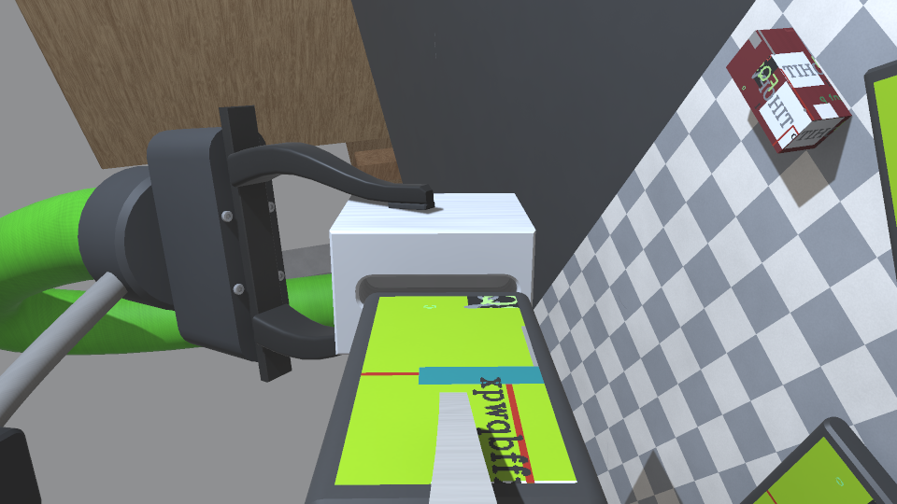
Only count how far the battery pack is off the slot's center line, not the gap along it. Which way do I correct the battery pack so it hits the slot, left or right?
left

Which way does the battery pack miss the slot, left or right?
right
